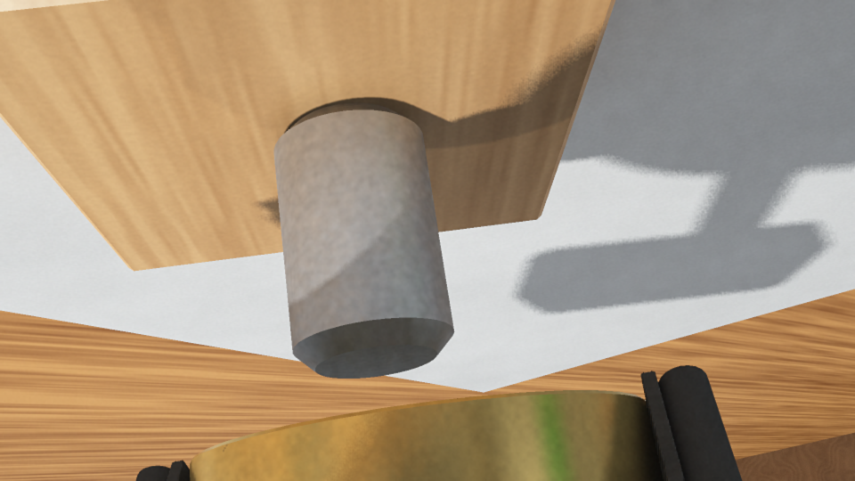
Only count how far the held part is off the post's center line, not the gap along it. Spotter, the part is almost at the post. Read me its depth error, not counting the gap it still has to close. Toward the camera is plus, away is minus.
+1.0 mm
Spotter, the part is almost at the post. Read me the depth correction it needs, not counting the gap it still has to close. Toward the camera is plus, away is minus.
-1.0 mm
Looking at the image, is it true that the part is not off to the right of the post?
No
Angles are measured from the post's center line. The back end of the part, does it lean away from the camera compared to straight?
Yes
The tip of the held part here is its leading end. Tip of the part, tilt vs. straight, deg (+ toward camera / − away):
2°
